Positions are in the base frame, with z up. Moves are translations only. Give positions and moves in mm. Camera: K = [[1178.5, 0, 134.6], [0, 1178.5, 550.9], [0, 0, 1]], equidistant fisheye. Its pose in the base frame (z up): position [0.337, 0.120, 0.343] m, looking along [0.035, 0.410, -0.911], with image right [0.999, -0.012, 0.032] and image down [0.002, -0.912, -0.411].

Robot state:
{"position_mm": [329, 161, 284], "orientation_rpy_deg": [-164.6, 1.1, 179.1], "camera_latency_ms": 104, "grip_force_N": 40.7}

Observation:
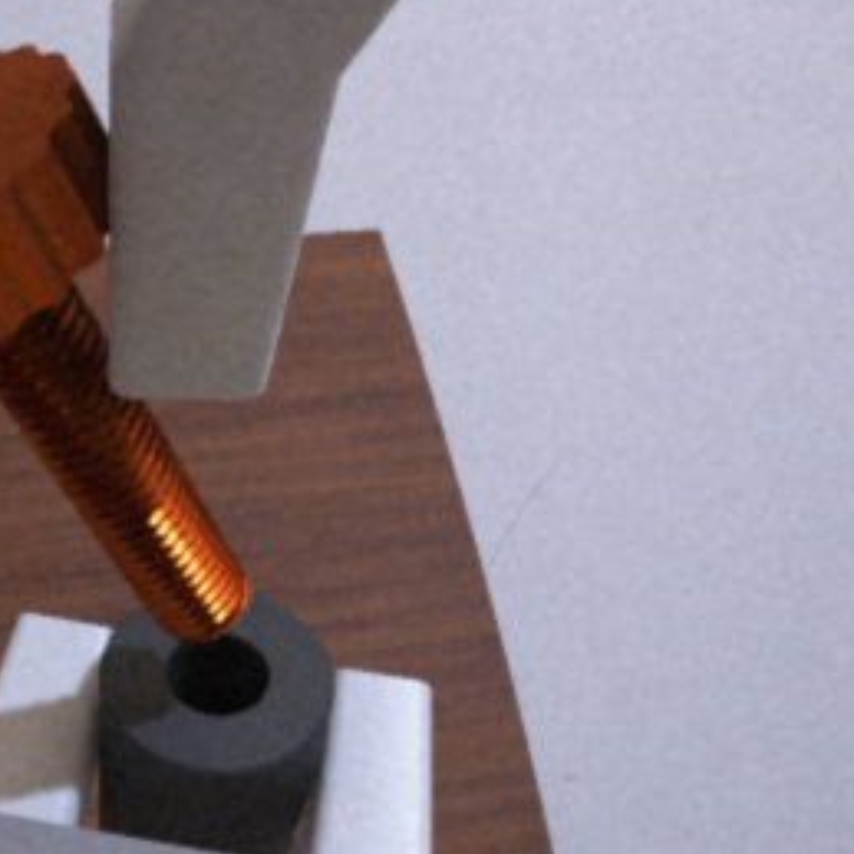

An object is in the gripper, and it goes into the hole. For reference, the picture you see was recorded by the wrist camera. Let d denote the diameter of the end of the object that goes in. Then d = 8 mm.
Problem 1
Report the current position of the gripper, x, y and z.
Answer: [329, 161, 284]
